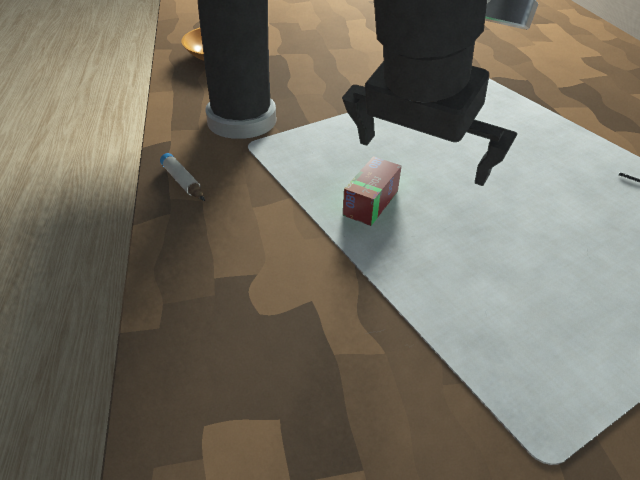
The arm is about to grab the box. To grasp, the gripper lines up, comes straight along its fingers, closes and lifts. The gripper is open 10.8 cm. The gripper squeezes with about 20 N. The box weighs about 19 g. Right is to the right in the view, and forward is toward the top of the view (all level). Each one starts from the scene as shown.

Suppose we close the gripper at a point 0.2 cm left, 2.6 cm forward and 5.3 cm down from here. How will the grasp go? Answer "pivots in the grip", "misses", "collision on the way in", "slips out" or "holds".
holds

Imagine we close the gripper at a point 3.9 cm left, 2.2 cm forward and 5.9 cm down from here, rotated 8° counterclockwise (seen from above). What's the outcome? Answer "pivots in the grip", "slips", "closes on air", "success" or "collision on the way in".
success

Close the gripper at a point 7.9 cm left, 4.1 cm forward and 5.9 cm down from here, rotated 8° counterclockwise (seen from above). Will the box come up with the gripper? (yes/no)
no

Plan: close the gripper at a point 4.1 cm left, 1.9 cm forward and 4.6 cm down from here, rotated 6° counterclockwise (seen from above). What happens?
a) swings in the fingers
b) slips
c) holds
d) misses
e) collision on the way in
c

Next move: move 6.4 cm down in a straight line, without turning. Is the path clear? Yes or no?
No

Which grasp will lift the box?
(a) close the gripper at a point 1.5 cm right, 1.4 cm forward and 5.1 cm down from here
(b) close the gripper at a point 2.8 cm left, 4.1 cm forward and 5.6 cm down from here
(b)

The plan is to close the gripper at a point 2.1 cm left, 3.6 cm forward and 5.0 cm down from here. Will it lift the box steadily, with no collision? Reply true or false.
true

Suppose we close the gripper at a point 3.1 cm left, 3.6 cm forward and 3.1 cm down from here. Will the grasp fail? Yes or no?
Yes

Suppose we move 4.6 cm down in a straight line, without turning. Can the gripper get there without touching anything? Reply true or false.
false

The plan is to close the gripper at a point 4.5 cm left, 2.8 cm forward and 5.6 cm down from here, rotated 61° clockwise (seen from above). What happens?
It's held firmly, and lifts cleanly.
